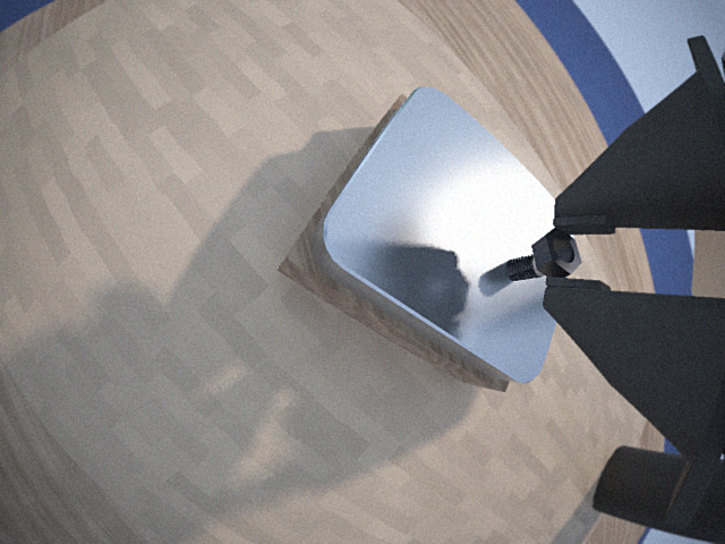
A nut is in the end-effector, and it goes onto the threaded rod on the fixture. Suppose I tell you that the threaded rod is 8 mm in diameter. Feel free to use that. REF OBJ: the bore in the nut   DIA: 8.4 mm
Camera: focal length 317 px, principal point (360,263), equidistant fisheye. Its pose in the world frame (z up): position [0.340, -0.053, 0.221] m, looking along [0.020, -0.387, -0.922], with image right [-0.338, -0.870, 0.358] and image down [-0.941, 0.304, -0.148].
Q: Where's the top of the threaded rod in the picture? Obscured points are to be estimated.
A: (539,264)
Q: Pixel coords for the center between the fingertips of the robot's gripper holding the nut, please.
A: (556,254)
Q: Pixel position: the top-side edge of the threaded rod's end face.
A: (537,252)
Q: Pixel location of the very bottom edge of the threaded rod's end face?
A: (541,277)
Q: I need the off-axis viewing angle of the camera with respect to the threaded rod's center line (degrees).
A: 54 deg
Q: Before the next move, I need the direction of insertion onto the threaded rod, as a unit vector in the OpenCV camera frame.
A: [-0.36, 0.15, 0.92]
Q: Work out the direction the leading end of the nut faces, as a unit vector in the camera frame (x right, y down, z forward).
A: [-0.19, 0.40, 0.90]
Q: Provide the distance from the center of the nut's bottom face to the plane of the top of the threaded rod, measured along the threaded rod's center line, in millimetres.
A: 7.4 mm
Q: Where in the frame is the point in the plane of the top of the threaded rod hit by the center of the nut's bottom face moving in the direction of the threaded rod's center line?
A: (530,263)
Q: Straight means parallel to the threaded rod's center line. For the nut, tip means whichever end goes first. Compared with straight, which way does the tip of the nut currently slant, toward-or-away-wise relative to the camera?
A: Away from the camera
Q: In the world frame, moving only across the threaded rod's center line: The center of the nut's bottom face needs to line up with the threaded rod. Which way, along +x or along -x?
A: -x
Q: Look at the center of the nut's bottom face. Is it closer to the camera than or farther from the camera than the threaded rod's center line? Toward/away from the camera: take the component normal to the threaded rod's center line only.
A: closer
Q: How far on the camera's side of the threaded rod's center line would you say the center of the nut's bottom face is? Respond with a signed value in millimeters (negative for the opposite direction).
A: 5.1
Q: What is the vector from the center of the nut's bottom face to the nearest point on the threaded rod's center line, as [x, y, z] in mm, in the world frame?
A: [-2.1, -4.8, 0.0]
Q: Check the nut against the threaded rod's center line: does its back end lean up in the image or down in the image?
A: up
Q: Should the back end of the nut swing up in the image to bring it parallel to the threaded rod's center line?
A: no
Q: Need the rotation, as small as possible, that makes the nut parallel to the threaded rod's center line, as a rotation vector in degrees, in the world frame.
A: [4, -17, 0]
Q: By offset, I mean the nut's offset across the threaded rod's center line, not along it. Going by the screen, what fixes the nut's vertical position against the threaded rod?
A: Bring it lower
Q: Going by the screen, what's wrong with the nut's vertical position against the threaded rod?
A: It's high
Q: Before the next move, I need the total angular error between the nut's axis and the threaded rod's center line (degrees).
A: 18 deg
